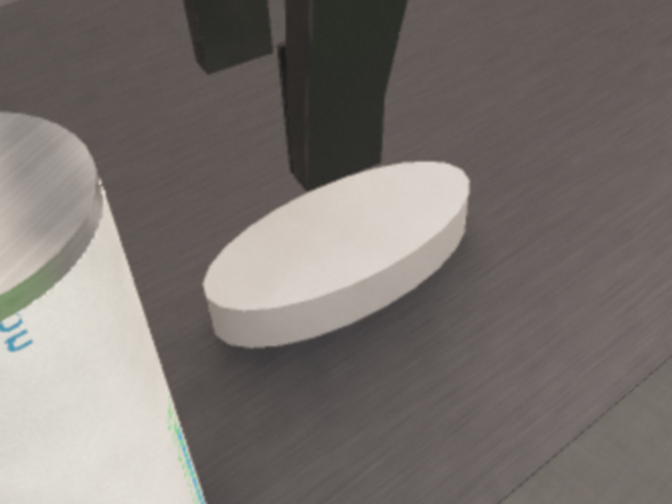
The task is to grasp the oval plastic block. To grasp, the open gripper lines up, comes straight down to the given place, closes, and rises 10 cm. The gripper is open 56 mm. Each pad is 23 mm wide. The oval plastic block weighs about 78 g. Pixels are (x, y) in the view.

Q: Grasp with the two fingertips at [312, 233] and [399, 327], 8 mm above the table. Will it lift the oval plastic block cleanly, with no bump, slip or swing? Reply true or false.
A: false
